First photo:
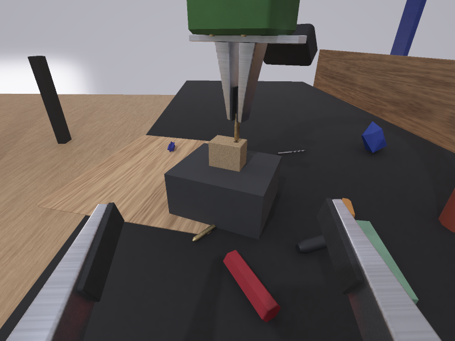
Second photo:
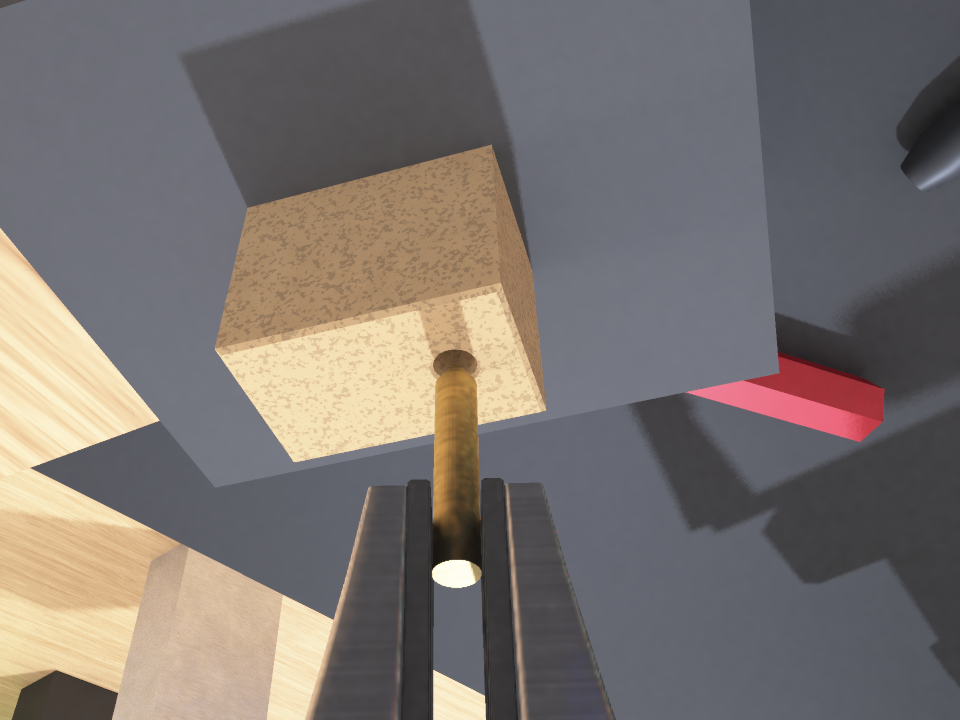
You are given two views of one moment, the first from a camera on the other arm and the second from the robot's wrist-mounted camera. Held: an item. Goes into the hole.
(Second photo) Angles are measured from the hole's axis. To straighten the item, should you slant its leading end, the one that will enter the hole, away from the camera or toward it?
toward
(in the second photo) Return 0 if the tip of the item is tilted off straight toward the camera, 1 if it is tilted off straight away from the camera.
1
